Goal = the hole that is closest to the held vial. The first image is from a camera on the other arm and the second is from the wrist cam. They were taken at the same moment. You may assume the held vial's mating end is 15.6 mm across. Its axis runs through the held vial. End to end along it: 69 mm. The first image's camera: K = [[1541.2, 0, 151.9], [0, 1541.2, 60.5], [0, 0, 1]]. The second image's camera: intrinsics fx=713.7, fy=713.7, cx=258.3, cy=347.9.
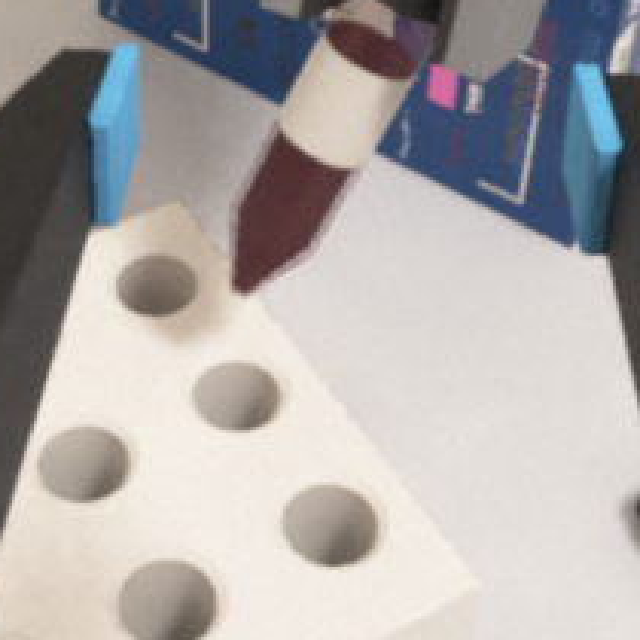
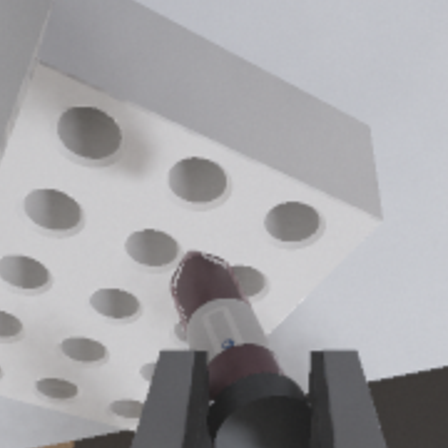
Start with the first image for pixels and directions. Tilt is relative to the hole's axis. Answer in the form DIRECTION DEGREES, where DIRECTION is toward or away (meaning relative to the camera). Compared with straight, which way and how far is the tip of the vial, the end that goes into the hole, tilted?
toward 9.4
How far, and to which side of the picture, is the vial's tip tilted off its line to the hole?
22.3° to the left
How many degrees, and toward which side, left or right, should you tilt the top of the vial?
22.3 degrees, left
